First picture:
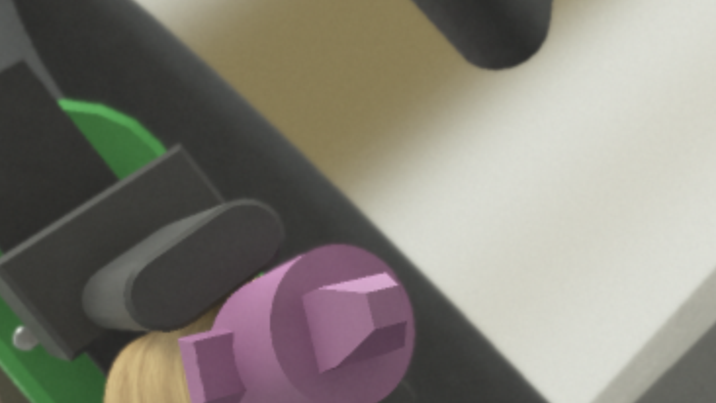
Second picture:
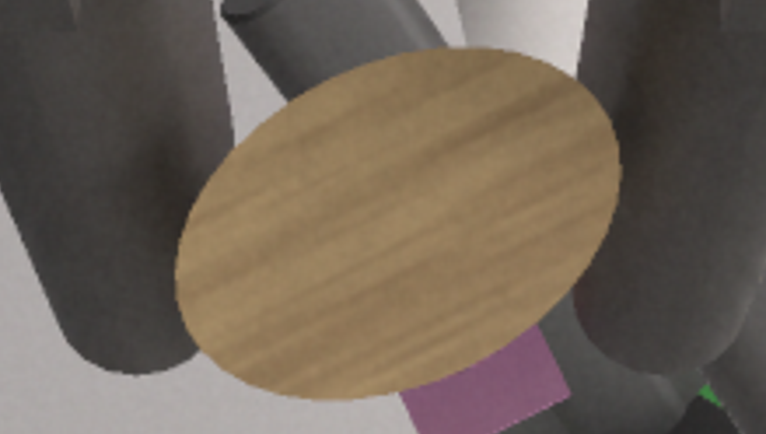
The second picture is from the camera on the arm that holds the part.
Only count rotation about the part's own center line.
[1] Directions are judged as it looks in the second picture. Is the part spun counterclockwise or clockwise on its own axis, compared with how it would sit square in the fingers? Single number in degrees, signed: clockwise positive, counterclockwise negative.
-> -26
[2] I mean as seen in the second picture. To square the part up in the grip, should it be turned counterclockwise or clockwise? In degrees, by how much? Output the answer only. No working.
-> 26 degrees clockwise
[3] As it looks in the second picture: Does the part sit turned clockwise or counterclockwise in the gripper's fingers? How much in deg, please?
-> 26 degrees counterclockwise
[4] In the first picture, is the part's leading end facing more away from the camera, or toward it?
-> Toward
